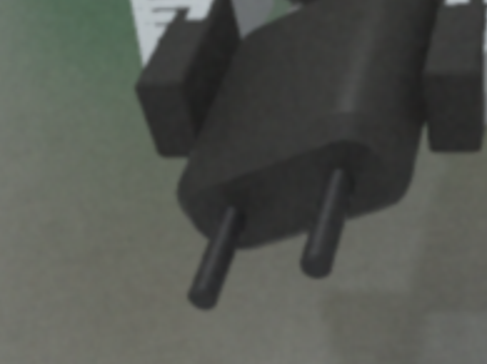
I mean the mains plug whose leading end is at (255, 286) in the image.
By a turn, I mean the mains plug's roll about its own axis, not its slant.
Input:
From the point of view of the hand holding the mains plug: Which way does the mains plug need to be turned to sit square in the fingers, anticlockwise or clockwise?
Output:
anticlockwise
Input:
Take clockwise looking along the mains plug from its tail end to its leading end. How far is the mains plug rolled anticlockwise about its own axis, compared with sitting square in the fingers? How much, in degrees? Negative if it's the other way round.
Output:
-20
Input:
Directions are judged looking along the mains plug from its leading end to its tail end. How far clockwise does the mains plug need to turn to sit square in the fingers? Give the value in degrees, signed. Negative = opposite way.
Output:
20
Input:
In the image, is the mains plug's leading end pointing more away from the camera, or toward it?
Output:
toward
